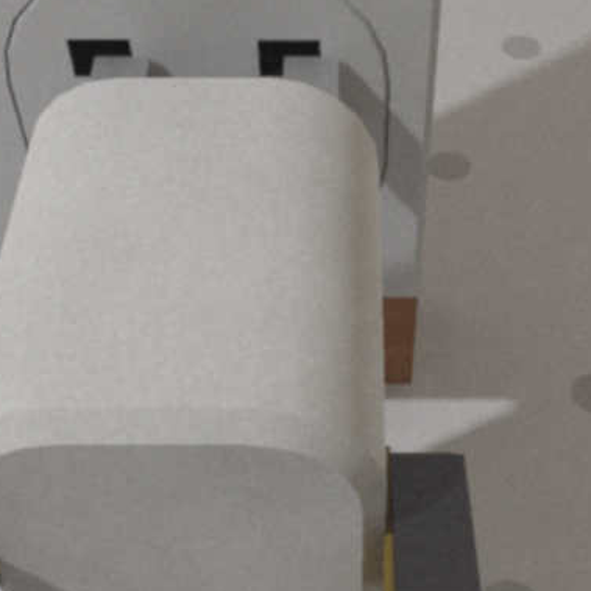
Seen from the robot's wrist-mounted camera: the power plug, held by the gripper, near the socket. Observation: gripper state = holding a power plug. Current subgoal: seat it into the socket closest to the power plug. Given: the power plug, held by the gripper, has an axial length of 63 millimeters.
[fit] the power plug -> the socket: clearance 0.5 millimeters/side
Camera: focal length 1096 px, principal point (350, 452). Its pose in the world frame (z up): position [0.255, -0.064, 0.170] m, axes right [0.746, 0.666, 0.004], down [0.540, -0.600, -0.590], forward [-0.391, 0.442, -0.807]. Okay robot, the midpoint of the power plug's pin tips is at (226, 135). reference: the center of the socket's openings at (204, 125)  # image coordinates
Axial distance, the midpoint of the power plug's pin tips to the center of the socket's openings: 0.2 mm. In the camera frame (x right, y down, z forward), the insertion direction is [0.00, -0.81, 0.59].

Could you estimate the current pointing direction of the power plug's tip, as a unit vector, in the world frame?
[-0.67, 0.75, 0.00]
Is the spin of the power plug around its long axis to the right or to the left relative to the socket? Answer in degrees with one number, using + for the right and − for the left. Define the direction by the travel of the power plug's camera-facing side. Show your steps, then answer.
Across its tip, its midline runs from (113, 135) to (339, 135)
Matched to the socket, that would run from (112, 135) to (339, 136)
So it's rolled about 0°
Final answer: 0
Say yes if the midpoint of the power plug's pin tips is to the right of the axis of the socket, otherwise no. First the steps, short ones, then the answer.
Tip at (226, 135), socket at (204, 125)
Gap along the axis ≈ 0.2 mm
Pushed straight in, it lands at (226, 134)
Its miss has a component of 23.1 px to the right
Scale that way ≈ 8.13 px/mm
Offset = 23.1 / 8.13 = 2.8 mm
Final answer: yes
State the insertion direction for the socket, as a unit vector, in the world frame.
[-0.67, 0.75, 0.00]
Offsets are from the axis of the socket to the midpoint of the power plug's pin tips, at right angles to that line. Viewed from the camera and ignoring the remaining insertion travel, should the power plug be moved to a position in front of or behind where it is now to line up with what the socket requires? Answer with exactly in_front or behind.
in_front
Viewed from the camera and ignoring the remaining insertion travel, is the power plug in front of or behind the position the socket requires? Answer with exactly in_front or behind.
behind
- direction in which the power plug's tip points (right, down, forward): [0.00, -0.81, 0.59]
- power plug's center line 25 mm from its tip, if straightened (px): (211, 278)
